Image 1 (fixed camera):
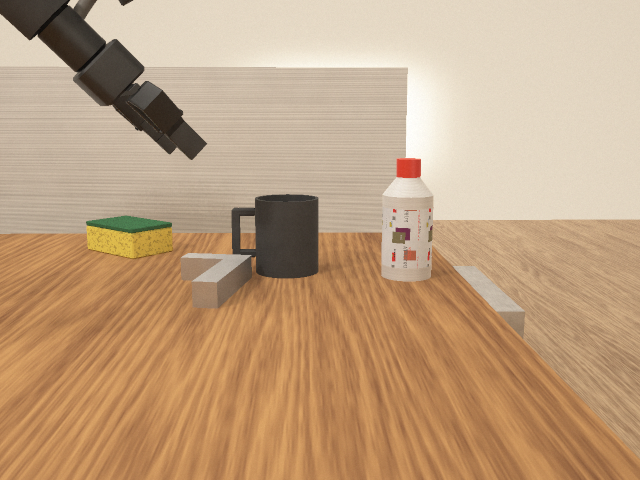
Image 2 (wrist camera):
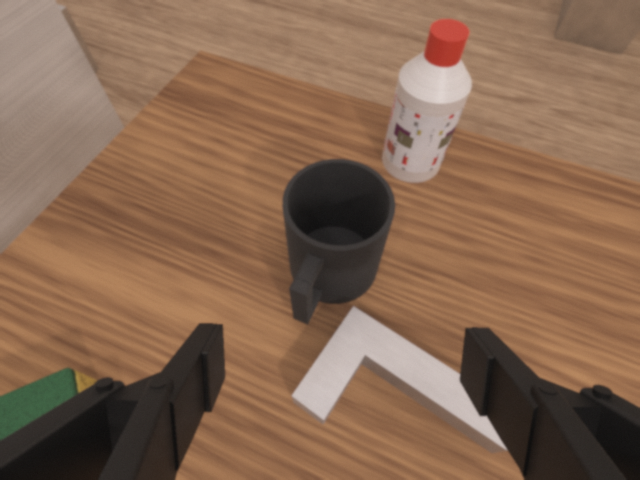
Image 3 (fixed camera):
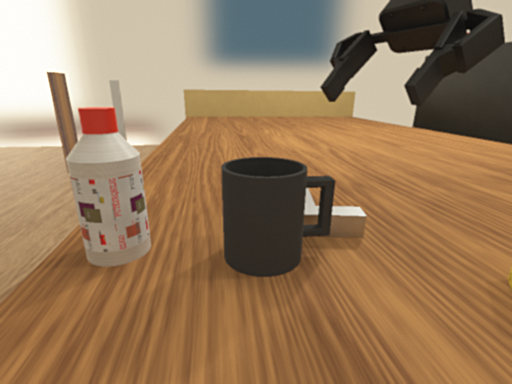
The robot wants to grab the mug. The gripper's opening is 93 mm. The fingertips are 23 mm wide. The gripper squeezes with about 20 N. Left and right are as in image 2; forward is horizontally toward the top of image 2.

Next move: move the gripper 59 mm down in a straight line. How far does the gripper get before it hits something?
All the way
